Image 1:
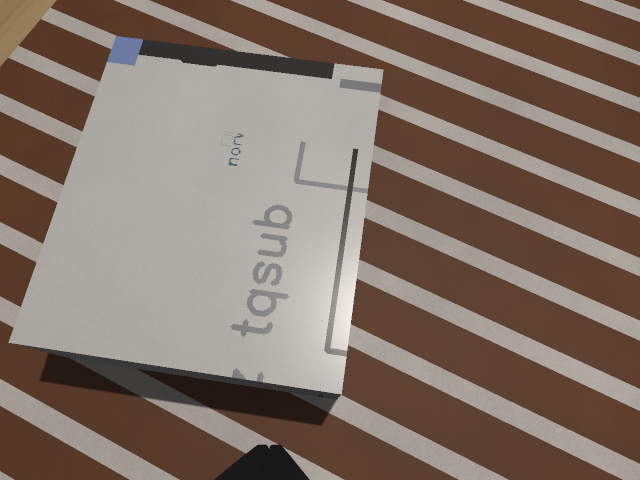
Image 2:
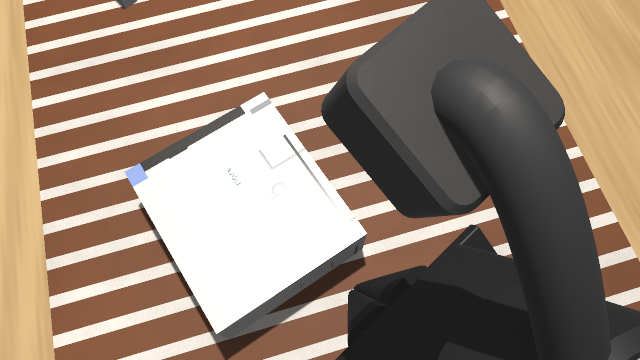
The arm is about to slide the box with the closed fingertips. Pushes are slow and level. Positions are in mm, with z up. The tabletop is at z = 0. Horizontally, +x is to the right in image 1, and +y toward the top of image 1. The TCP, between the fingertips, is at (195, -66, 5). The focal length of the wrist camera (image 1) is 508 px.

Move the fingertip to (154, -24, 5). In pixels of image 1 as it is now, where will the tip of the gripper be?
(135, 304)

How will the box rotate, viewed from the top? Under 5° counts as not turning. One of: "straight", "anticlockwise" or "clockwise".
clockwise
